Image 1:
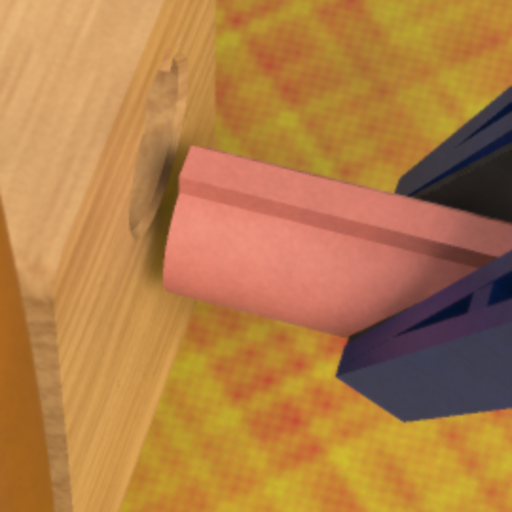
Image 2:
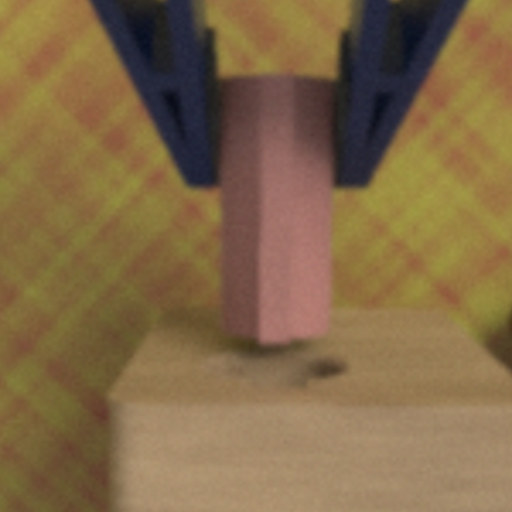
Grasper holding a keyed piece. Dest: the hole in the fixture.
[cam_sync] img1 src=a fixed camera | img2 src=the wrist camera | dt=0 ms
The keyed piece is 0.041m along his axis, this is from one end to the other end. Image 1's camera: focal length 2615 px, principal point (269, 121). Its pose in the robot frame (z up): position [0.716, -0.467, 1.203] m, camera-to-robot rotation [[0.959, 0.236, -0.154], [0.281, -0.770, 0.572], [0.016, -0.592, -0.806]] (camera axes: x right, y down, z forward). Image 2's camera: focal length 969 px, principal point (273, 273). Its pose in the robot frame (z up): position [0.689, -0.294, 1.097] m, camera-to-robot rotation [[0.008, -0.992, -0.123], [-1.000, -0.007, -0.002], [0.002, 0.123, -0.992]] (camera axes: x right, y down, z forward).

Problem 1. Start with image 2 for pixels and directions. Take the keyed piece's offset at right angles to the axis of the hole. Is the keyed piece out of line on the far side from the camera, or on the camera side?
On the far side from the camera, 14.0 mm.

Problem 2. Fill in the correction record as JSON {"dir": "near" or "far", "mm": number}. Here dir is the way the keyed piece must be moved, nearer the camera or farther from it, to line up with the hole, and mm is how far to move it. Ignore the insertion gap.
{"dir": "near", "mm": 14.0}

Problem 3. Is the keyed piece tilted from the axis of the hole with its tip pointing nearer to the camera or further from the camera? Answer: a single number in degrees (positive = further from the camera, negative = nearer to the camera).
0

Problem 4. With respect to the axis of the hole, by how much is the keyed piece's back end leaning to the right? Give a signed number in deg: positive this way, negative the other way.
0
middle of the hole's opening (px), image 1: (159, 146)
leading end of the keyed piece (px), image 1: (186, 219)
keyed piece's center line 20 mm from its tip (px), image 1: (342, 258)
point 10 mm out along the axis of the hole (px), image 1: (239, 166)
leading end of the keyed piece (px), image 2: (275, 328)
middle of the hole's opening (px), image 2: (274, 365)
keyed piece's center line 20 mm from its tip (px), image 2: (276, 209)
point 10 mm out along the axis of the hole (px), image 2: (275, 301)
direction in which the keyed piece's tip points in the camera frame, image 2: [-0.01, 0.99, 0.13]
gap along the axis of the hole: 3.2 mm
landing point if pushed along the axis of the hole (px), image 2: (274, 347)
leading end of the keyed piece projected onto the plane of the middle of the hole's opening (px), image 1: (161, 212)
